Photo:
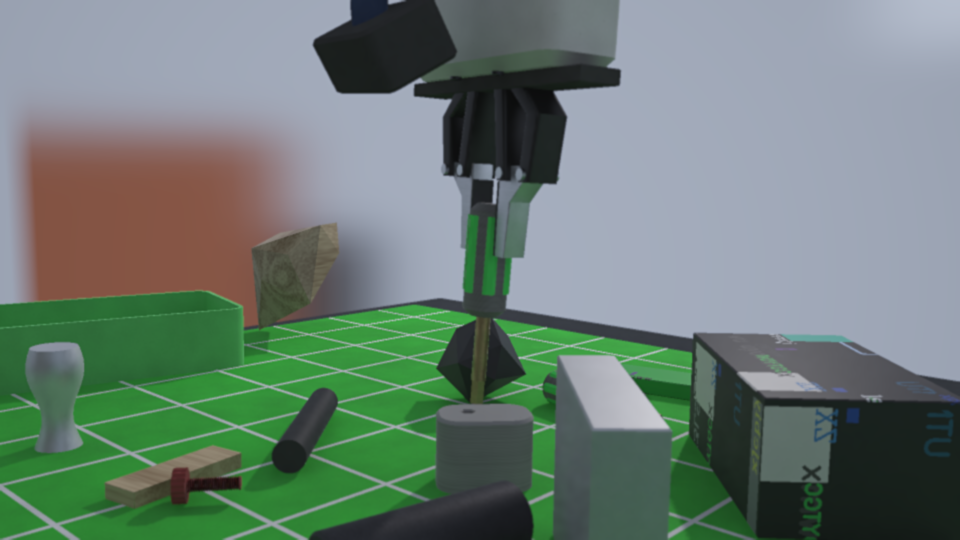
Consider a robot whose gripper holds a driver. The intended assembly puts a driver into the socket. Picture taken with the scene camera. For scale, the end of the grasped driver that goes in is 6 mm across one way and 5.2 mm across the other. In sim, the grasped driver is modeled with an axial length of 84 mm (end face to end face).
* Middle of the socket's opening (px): (467, 411)
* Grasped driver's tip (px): (476, 403)
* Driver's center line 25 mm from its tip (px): (481, 344)
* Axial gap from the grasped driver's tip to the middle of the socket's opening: 6.3 mm
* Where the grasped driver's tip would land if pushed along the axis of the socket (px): (476, 417)

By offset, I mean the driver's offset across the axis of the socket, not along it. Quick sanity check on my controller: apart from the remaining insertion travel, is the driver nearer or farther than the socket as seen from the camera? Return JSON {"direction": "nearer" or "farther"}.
{"direction": "nearer"}

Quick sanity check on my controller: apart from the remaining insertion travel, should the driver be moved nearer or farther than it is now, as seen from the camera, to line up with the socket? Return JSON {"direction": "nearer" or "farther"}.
{"direction": "farther"}

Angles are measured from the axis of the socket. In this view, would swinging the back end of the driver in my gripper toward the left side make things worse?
No

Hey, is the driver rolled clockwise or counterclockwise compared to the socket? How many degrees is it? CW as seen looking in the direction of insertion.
Hard to tell from this view: somewhere between 2° clockwise and 31° counterclockwise. I'd look again from closer, or from another side.
